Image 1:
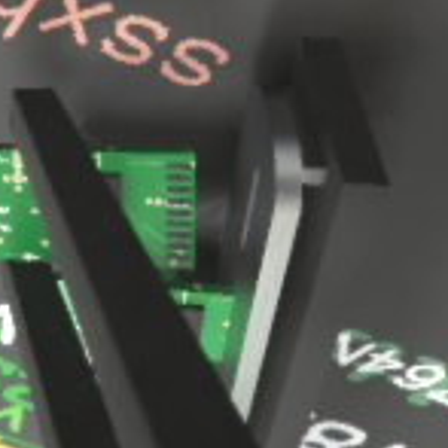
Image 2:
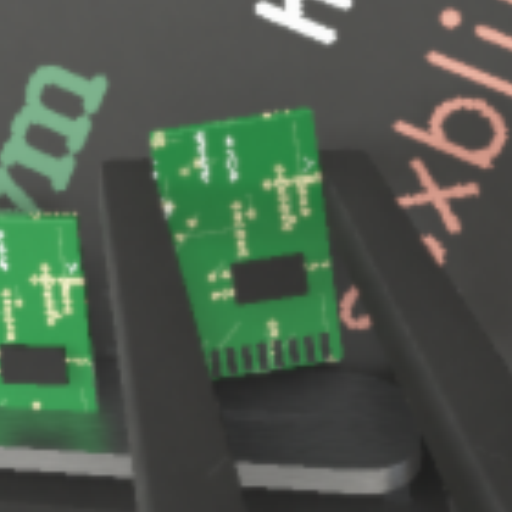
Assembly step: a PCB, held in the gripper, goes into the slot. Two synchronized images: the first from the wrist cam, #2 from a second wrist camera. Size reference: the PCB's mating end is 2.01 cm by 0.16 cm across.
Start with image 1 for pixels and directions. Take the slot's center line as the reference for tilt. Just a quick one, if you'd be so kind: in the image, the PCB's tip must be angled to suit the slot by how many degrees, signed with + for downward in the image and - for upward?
+2°
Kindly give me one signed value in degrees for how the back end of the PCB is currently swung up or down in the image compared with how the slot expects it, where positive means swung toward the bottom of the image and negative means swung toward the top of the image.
+2°
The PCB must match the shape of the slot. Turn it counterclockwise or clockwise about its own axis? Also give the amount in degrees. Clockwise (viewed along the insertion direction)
clockwise, 16 degrees
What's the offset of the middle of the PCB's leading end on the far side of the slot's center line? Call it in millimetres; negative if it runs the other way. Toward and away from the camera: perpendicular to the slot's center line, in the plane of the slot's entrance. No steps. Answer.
-3
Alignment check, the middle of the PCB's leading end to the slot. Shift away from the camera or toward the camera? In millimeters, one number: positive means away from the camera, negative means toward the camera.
+3
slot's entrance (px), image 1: [248, 216]
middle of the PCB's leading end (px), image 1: [194, 209]
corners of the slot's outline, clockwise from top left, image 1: [256, 166], [258, 177], [241, 262], [239, 251]
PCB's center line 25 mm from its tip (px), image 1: [17, 203]
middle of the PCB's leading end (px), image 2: [262, 368]
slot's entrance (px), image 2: [245, 415]
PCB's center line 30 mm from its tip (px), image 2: [233, 145]
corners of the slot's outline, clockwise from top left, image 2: [168, 407], [327, 415], [327, 425], [166, 415]
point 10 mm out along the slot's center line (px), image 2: [239, 344]
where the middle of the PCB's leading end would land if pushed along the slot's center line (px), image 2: [267, 424]
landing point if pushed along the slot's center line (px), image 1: [252, 213]
